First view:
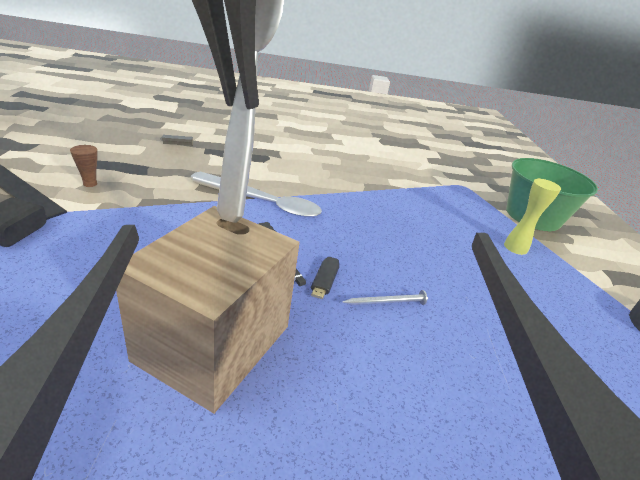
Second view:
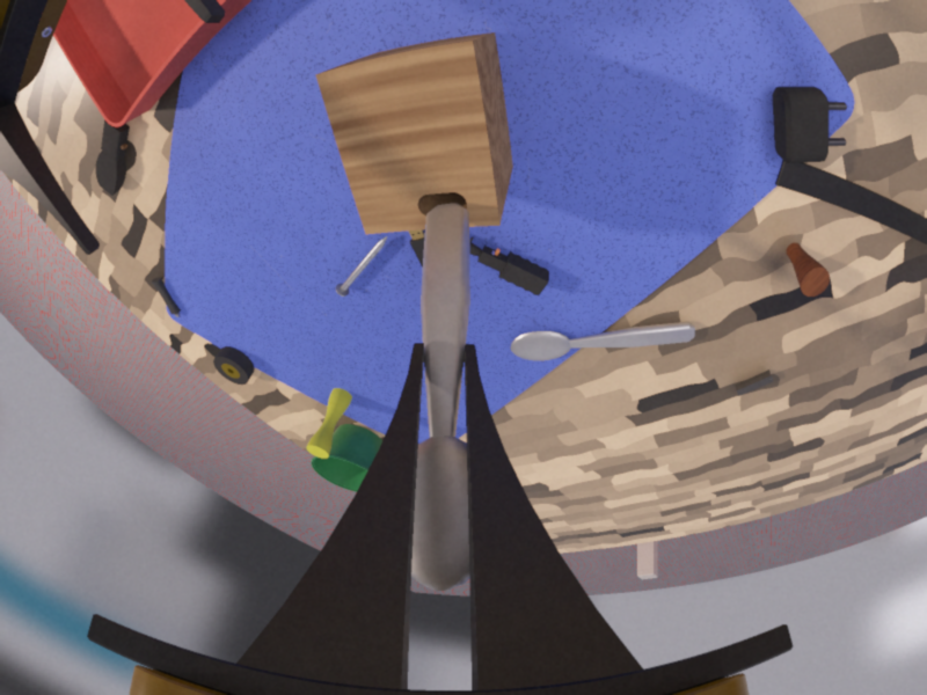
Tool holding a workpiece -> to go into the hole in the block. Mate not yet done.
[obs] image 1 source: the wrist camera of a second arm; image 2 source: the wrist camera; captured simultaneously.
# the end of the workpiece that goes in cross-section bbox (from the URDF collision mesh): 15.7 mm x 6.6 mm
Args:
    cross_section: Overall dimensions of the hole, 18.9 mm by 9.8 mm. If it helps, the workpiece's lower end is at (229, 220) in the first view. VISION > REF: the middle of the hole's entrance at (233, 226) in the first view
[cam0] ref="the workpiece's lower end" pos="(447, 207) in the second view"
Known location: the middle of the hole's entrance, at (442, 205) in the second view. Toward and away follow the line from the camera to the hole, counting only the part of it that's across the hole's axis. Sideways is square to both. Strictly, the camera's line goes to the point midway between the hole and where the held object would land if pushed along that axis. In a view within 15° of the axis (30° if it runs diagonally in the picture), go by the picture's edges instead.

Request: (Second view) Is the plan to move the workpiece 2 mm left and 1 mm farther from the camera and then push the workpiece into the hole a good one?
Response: Not yet. Swing the workpiece's back end 16° left and 13° closer to the camera, pivoting on its leading end. Then make that move, and guide it straight in.
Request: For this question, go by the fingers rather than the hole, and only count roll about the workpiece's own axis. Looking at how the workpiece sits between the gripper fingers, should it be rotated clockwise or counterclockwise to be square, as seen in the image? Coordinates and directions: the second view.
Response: Clockwise
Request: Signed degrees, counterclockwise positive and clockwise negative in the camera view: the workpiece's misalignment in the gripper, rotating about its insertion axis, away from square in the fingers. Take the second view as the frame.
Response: 12°
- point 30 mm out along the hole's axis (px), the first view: (234, 174)
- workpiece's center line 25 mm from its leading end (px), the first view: (235, 172)
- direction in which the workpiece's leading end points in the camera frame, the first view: [-0.18, 0.96, 0.23]
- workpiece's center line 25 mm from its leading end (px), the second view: (446, 261)
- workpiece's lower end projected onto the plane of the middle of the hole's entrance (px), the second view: (449, 204)
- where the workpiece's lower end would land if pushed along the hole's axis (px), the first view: (228, 224)
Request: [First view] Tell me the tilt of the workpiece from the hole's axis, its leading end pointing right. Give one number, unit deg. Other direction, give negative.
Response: -6
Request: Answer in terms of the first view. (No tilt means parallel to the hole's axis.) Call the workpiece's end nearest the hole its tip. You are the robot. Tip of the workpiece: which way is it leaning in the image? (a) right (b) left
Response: b
